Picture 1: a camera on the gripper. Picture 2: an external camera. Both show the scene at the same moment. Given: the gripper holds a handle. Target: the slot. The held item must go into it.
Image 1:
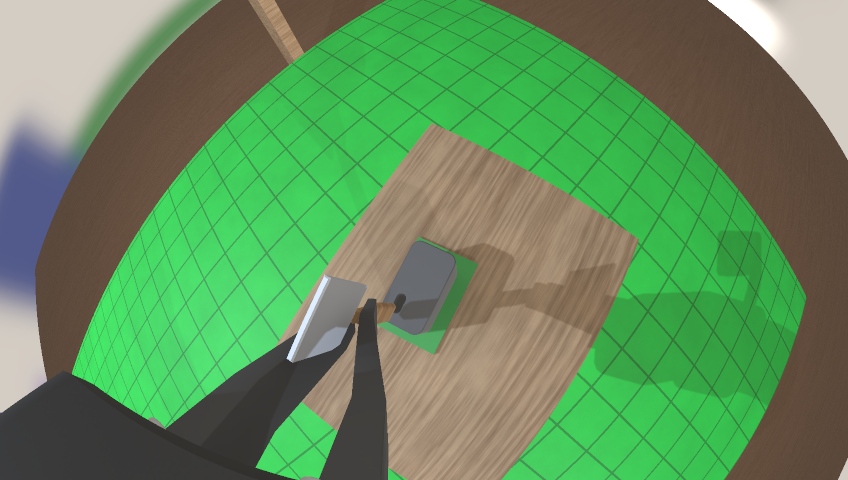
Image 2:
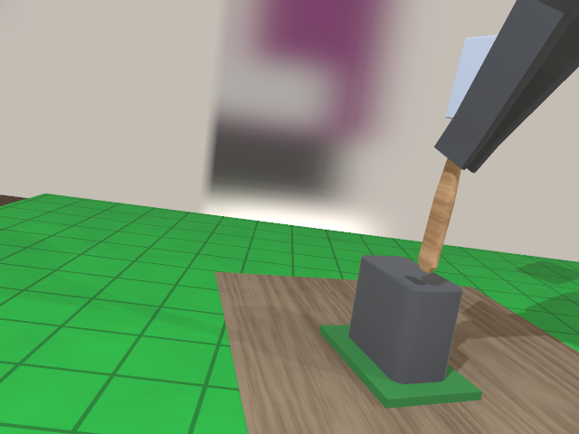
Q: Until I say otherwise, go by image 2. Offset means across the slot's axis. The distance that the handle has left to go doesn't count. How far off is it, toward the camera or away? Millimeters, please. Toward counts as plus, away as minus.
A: +6 mm
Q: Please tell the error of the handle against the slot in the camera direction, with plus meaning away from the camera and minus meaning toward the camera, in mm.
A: -6 mm
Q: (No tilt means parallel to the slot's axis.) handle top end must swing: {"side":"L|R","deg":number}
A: {"side":"L","deg":4}
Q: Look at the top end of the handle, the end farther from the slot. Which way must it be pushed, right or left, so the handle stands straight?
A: Left
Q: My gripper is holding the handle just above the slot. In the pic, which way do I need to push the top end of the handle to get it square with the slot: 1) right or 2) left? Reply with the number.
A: 2
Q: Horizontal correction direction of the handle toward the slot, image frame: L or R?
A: L
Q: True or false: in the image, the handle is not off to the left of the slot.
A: True
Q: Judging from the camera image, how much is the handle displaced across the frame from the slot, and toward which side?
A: 4 mm toward the right
